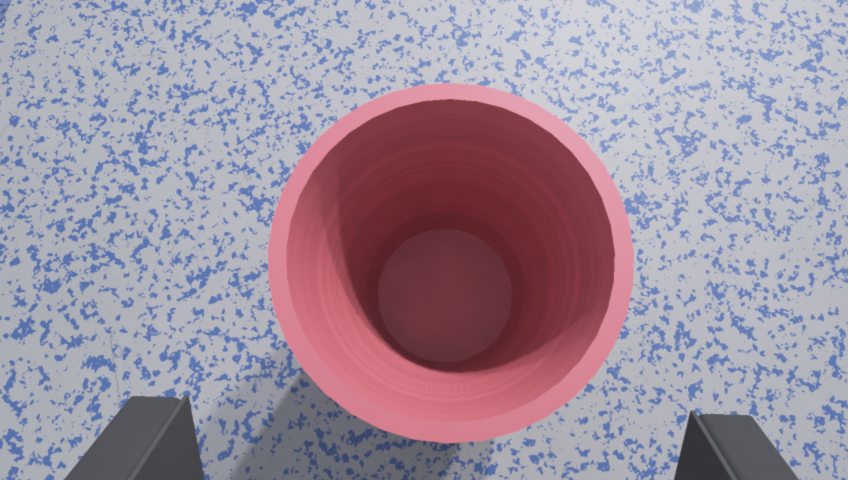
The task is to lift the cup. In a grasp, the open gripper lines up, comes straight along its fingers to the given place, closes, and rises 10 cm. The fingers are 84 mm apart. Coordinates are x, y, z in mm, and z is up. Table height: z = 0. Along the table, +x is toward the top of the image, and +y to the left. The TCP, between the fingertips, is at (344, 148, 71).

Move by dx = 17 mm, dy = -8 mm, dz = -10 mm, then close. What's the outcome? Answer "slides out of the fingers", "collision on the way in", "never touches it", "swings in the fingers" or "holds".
holds
